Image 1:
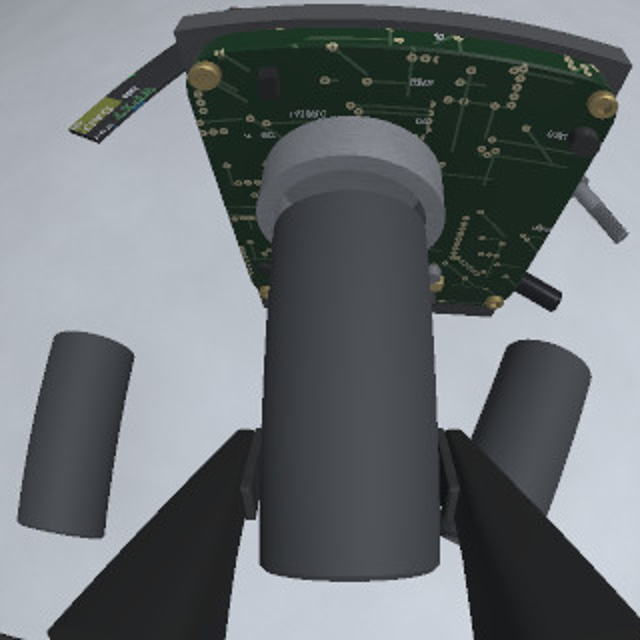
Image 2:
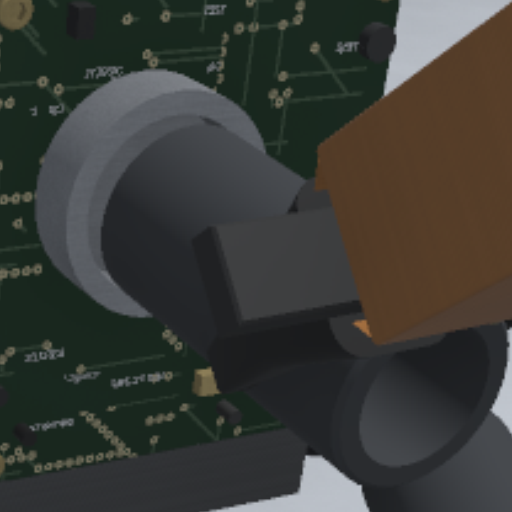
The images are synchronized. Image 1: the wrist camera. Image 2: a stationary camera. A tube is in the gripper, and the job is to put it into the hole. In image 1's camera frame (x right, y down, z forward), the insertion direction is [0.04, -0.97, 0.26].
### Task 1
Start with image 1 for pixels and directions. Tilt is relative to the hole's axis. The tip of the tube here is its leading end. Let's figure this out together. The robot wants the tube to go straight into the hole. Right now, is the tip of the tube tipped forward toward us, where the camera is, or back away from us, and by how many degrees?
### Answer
Forward toward us, 3 degrees.

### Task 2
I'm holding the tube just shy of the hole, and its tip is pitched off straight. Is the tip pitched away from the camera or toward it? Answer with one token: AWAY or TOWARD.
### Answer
TOWARD
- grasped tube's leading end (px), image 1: (349, 236)
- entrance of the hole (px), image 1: (350, 221)
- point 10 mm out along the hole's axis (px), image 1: (348, 256)
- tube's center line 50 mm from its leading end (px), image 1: (349, 454)
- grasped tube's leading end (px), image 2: (181, 215)
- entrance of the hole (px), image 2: (169, 207)
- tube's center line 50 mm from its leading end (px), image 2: (339, 333)
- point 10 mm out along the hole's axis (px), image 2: (196, 225)
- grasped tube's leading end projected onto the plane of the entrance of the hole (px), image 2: (169, 207)
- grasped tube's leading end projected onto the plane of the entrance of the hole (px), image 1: (350, 221)
